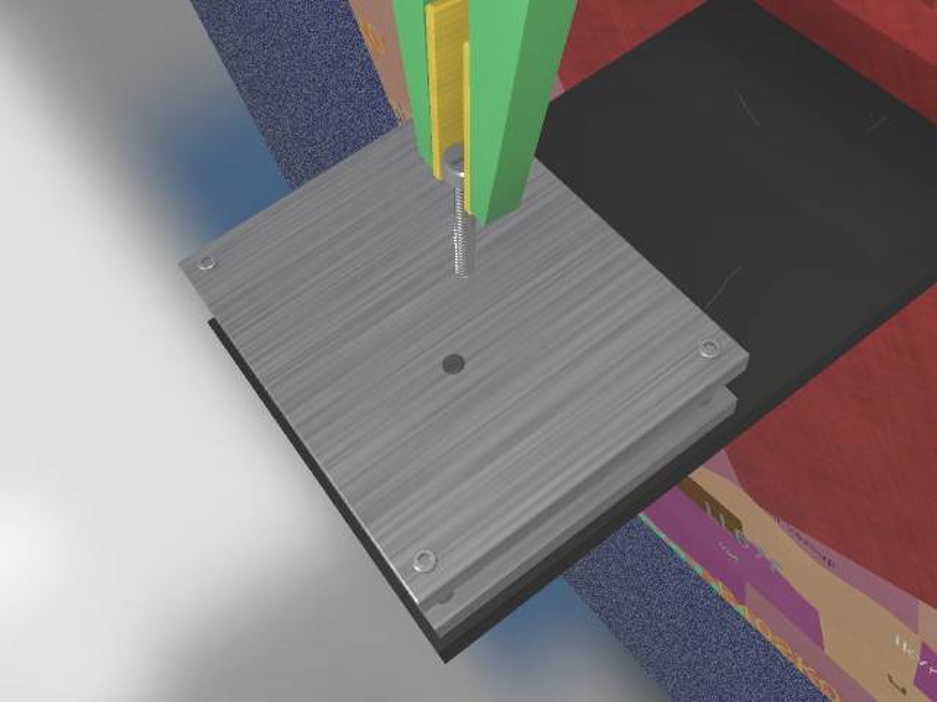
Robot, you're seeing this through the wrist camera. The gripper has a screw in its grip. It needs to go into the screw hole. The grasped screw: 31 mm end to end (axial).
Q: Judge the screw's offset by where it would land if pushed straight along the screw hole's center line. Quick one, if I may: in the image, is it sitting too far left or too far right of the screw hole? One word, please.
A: right

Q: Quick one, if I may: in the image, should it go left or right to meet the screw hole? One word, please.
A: left

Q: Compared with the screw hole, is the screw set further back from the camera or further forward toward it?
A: Further back

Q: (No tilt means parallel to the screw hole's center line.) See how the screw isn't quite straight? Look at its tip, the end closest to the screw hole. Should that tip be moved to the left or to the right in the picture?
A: Right

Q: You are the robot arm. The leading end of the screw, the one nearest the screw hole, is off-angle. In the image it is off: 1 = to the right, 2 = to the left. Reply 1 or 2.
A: 2
